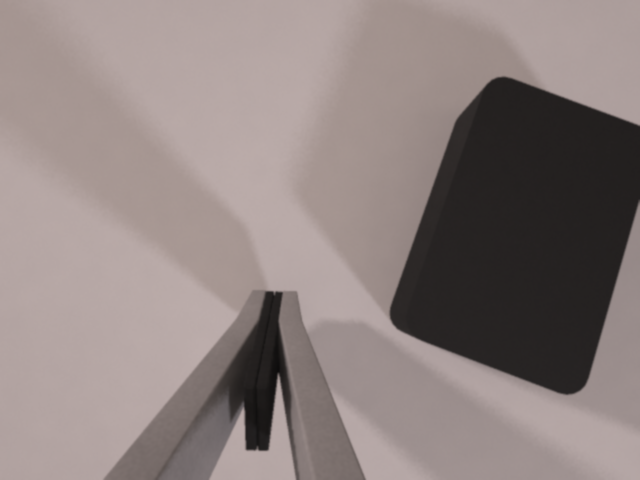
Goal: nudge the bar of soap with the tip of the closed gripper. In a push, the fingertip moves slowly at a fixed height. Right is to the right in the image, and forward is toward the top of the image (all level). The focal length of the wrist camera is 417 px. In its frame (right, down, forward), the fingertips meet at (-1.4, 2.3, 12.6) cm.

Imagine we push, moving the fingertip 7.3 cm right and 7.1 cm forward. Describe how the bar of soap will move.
It slides, and turns clockwise by about 15° (seen from above).
